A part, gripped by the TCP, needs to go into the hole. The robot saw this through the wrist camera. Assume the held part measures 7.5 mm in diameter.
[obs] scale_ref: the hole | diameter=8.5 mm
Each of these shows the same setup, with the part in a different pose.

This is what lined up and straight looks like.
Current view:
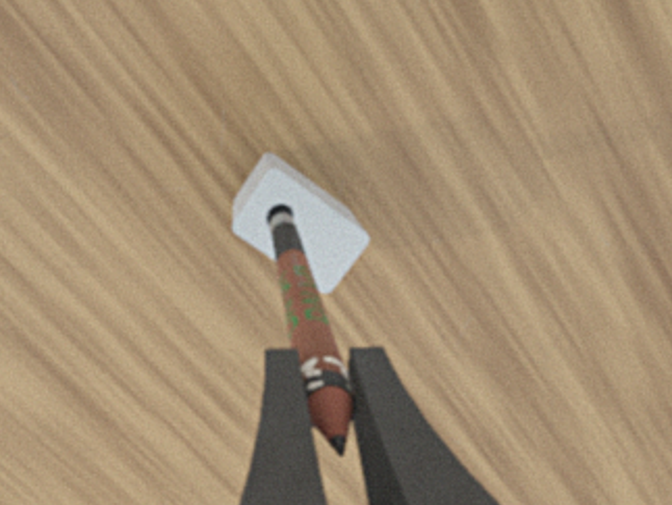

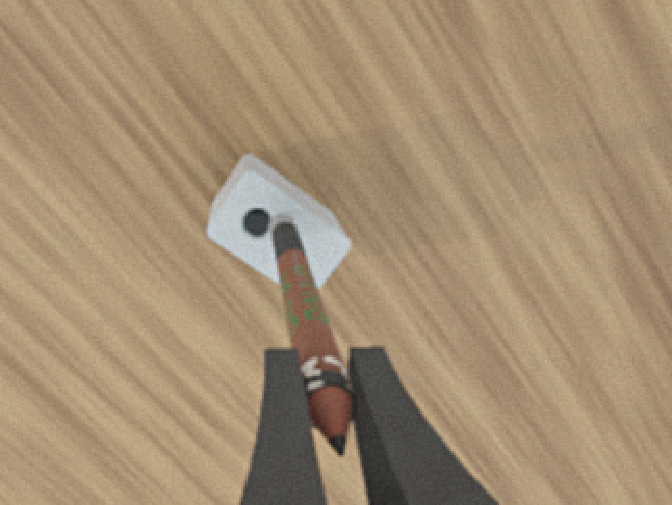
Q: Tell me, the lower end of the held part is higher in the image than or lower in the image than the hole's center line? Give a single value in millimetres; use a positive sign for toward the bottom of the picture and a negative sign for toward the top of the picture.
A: 1
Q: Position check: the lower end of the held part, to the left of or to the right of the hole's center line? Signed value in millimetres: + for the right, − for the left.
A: 7
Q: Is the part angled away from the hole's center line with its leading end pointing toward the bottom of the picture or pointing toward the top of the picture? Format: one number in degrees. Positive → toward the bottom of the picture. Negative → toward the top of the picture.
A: 0
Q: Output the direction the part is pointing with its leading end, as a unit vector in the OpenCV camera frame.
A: [-0.01, -0.45, 0.89]
